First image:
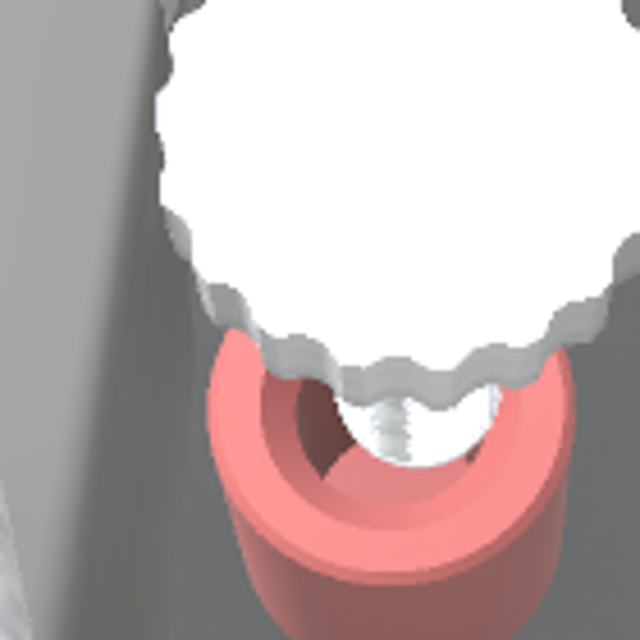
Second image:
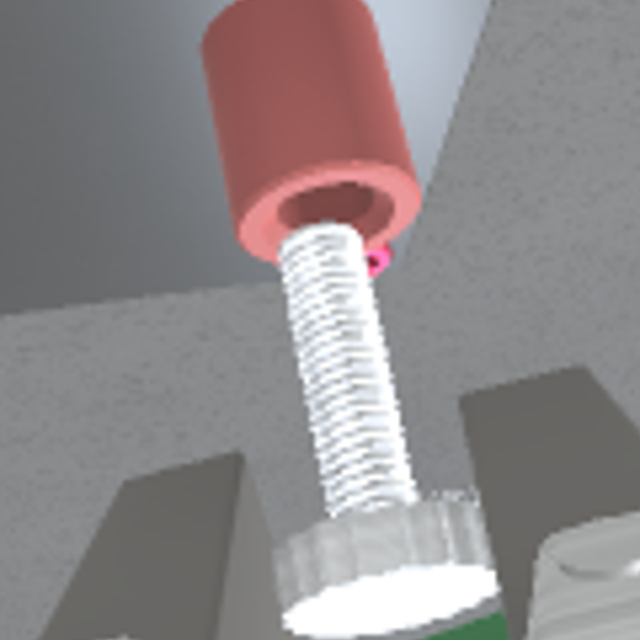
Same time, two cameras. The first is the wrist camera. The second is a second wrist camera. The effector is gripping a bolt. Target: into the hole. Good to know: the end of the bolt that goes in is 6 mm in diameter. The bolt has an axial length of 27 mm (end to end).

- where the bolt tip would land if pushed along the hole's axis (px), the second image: (314, 222)
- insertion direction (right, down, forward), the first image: [0.02, 0.35, 0.94]
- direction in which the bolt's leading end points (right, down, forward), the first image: [0.01, 0.33, 0.94]
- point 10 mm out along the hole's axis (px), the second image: (356, 344)
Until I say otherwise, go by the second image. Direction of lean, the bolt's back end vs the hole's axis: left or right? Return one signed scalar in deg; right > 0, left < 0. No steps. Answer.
-1
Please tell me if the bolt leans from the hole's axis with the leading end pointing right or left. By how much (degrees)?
right, 1°
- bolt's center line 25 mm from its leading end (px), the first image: (410, 142)
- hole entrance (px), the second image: (328, 220)
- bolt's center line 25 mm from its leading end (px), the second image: (388, 579)
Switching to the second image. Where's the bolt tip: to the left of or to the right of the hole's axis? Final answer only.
left
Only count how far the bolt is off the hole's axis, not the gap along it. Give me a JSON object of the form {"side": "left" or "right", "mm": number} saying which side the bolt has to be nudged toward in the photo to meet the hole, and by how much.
{"side": "right", "mm": 1}
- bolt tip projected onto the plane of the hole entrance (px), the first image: (419, 406)
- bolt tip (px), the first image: (418, 392)
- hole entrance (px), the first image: (390, 403)
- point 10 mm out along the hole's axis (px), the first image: (383, 314)
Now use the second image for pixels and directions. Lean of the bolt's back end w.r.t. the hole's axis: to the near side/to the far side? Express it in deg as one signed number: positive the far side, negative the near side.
-1
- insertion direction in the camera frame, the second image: [-0.20, -0.93, 0.29]
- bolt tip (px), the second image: (318, 243)
